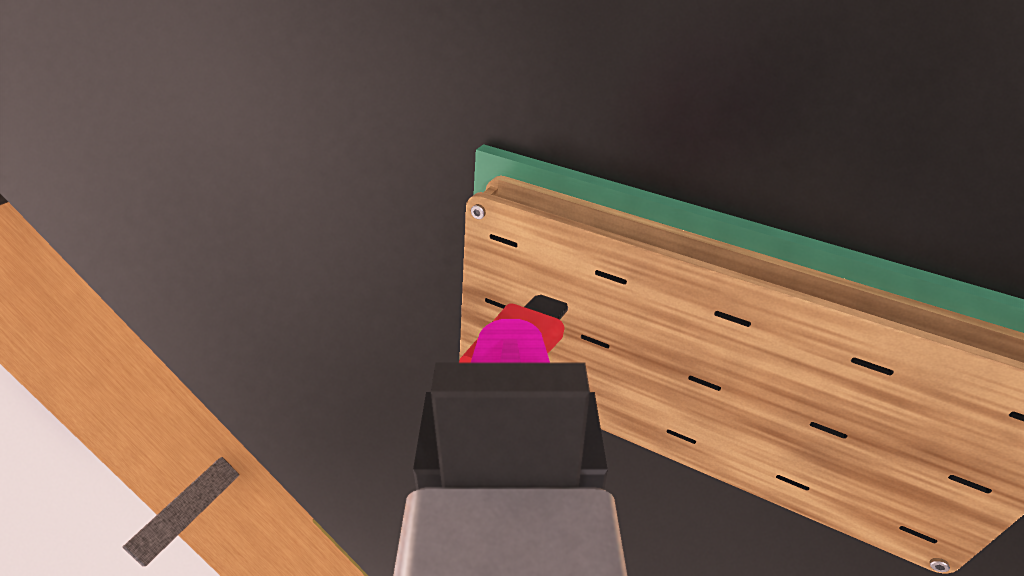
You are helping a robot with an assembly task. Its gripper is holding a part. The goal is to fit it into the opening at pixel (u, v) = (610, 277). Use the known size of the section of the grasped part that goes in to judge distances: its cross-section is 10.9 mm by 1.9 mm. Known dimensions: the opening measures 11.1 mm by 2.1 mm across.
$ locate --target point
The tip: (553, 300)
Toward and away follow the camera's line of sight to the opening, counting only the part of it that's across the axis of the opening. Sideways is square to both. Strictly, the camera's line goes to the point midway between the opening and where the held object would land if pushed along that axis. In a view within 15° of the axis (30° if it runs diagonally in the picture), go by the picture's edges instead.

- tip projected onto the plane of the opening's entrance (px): (584, 255)

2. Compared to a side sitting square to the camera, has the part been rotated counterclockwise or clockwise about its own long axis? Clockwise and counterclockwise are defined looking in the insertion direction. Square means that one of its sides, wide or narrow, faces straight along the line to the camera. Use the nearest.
counterclockwise
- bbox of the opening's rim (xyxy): [595, 269, 626, 284]

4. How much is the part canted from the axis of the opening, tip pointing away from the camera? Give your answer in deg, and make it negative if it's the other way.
10

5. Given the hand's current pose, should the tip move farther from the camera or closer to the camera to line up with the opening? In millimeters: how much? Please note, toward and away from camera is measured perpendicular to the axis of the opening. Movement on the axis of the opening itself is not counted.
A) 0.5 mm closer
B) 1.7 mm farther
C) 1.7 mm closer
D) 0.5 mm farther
B
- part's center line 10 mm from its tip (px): (540, 314)
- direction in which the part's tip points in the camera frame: [0.42, -0.36, 0.83]
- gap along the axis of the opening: 27.7 mm

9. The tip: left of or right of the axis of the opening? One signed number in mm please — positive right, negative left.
-11.1

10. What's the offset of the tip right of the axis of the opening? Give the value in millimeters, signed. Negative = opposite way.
-11.1
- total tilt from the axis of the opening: 11 deg
